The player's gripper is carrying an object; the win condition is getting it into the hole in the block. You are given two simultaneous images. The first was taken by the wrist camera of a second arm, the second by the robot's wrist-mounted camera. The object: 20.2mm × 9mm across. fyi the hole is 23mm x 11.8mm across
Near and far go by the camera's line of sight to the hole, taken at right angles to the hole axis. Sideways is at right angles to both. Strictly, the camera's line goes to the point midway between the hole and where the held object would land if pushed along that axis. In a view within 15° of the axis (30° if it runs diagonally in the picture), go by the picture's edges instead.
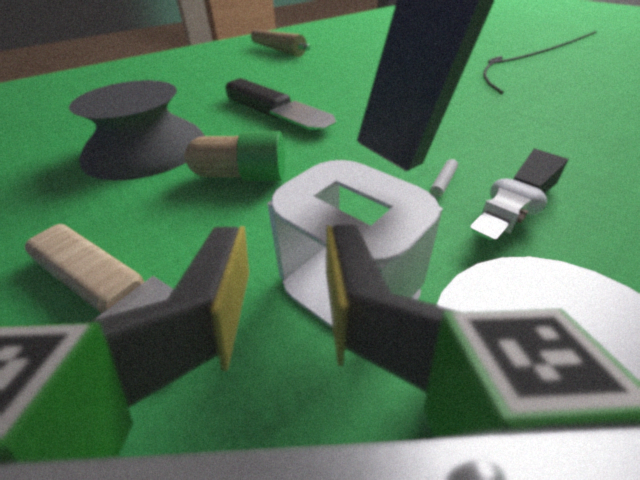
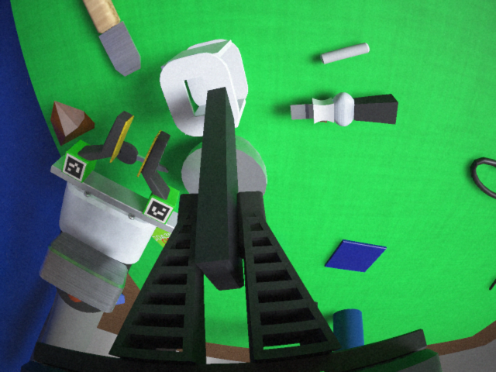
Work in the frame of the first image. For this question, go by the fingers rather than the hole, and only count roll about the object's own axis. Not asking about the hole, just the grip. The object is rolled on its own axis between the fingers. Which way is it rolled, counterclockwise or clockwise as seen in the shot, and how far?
Counterclockwise, 12°
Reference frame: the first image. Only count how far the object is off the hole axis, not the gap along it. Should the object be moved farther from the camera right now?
No
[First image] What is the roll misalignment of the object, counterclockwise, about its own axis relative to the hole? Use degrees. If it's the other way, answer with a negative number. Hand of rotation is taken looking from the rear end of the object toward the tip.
-2
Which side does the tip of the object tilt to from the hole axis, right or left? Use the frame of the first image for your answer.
Left
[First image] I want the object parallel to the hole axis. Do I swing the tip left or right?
Right
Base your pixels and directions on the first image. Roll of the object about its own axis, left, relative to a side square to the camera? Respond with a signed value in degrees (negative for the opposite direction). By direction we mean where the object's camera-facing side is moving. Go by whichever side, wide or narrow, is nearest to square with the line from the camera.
+26
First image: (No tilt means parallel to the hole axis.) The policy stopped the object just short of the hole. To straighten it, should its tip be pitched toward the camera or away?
Its tip should be pitched away from the camera.
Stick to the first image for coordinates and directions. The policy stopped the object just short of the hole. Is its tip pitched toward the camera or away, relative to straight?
Its tip is pitched toward the camera.
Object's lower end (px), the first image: (388, 155)
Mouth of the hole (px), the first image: (352, 200)
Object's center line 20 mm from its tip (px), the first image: (410, 92)
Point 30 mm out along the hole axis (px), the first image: (355, 107)
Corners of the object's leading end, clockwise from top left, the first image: (360, 144), (372, 140), (416, 166), (405, 171)
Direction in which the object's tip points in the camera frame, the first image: [-0.20, 0.74, 0.64]
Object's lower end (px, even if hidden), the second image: (221, 104)
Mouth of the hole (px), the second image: (198, 97)
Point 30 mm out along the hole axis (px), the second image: (180, 123)
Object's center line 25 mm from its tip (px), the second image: (221, 134)
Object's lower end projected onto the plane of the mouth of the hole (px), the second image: (225, 96)
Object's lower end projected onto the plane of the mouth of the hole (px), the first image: (385, 182)
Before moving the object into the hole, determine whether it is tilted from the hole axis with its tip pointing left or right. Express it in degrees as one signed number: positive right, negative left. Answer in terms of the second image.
-13
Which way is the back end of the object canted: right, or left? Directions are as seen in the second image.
It's canted right.
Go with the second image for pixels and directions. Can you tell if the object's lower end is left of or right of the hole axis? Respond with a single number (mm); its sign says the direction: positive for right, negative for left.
+12
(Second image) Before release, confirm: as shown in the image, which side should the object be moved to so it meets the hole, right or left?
Left
